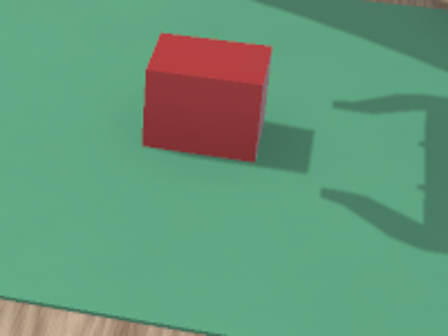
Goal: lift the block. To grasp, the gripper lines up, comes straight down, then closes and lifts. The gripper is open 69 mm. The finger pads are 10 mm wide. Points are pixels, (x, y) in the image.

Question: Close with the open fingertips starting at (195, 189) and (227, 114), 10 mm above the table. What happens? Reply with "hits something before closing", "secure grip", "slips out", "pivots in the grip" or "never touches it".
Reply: hits something before closing
